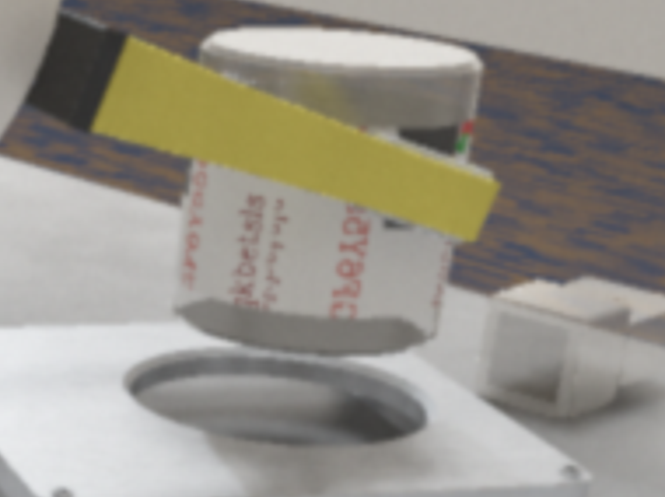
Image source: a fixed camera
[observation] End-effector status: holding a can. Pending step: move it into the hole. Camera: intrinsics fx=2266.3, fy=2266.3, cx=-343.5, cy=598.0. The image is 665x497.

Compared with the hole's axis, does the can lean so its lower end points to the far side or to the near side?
near side
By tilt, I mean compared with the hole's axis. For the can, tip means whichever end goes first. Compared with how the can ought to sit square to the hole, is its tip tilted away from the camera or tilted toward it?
Toward it
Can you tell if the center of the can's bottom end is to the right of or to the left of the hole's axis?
right
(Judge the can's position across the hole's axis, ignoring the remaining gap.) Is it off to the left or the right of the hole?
right
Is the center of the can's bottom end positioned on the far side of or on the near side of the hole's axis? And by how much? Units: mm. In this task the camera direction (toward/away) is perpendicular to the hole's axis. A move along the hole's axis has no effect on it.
Unclear from this view: probably between 8 mm to the near side and 5 mm to the far side. I'd look again from closer, or from another side.
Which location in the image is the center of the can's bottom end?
x=301, y=324
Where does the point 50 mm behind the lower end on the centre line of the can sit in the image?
x=330, y=120
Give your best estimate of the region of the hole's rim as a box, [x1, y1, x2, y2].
[130, 348, 429, 443]
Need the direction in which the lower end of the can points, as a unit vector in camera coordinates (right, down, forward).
[-0.04, 0.93, 0.37]
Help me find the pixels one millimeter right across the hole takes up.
4.2
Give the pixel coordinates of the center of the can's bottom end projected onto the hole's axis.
x=286, y=325
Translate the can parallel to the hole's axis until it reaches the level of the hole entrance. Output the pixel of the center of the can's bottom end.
x=291, y=392
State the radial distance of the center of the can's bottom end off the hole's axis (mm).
4 mm
